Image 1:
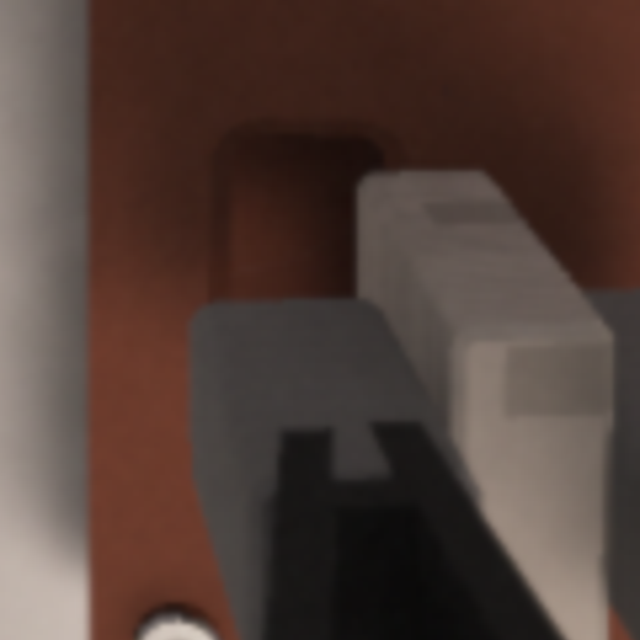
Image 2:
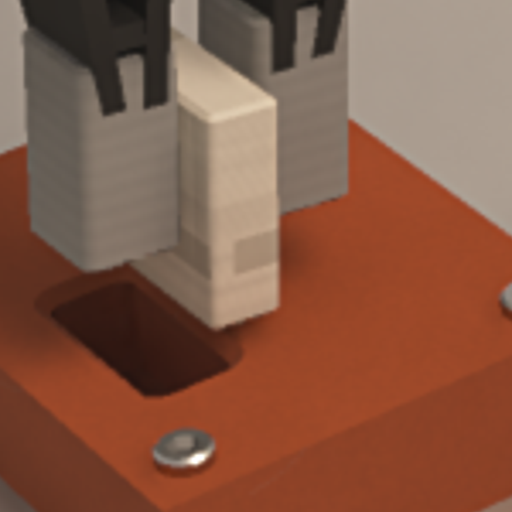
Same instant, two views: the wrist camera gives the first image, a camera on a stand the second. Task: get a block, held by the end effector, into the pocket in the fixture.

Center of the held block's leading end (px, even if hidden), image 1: (422, 332)
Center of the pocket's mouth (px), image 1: (307, 313)
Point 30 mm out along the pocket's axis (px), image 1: (349, 574)
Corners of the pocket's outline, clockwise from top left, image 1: (233, 139), (388, 144), (380, 483), (230, 475)
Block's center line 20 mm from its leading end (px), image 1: (521, 502)
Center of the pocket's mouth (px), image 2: (137, 328)
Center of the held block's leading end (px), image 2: (192, 279)
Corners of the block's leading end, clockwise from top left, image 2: (111, 249), (170, 231), (274, 311), (214, 330)
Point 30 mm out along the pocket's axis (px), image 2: (92, 48)
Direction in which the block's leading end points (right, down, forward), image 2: [-0.05, 0.89, 0.46]
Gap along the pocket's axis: 3 mm
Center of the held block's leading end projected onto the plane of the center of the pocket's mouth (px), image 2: (195, 302)
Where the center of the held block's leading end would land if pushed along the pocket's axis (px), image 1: (417, 314)
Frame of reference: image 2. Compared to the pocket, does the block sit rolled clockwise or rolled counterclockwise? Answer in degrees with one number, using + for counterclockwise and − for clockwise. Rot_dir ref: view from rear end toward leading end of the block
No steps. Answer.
1
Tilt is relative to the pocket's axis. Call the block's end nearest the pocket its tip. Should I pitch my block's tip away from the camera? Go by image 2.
Yes.
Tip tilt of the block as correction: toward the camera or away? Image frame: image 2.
As correction, the tip should be tilted 3° away from the camera.
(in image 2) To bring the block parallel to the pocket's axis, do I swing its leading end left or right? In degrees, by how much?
Right, 6 degrees
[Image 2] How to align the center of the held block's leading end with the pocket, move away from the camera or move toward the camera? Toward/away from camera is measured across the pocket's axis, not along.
Toward
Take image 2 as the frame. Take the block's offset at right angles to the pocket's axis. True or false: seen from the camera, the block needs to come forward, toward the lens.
True
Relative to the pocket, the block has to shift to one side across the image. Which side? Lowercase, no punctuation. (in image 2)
left
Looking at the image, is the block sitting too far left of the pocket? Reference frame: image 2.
No
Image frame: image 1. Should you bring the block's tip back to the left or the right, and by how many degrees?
The right, 7°
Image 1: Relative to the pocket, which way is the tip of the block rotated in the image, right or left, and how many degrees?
Left, 7 degrees
